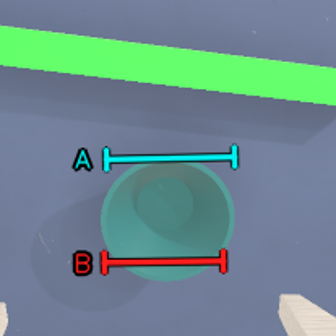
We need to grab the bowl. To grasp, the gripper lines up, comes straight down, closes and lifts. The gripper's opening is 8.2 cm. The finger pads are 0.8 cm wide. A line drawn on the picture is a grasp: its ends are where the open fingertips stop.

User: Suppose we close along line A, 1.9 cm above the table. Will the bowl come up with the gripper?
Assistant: No
